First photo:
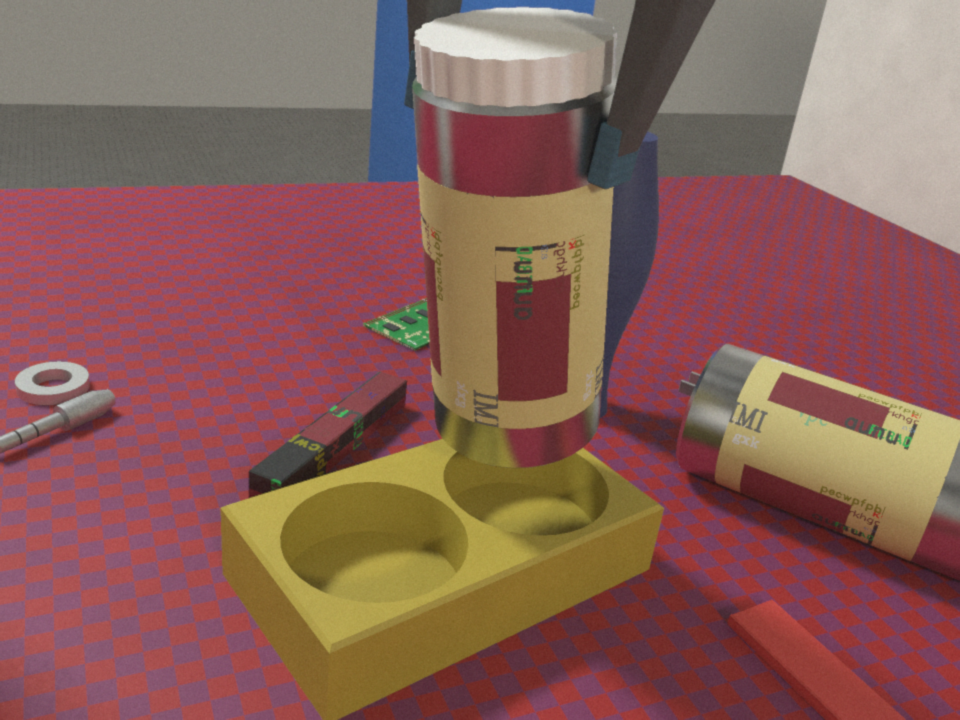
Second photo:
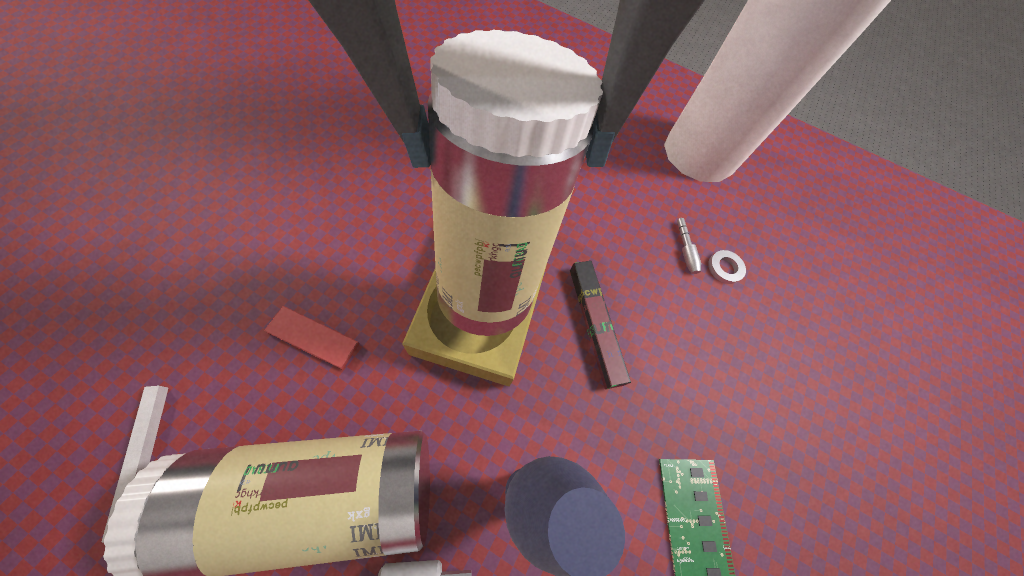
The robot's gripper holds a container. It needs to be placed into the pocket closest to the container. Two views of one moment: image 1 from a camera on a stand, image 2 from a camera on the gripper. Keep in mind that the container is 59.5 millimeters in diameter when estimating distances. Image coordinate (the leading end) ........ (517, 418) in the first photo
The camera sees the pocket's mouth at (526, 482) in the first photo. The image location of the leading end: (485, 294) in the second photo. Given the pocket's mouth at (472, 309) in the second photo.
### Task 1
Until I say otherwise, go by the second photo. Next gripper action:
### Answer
Swing the container's top 2° left and 10° closer to the camera, pivoting on its leading end. Move the container 7.5 mm left. Then slide it straight in.
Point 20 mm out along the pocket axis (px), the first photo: (533, 436)
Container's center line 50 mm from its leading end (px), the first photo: (516, 298)
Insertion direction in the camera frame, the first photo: [-0.11, 0.88, 0.46]
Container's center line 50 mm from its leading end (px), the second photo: (492, 242)
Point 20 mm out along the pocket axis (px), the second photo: (473, 298)
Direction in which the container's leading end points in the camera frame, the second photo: [-0.14, 0.55, 0.82]
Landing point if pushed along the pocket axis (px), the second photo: (483, 308)
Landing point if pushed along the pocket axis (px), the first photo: (508, 474)
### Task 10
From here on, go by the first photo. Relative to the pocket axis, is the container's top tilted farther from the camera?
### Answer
No
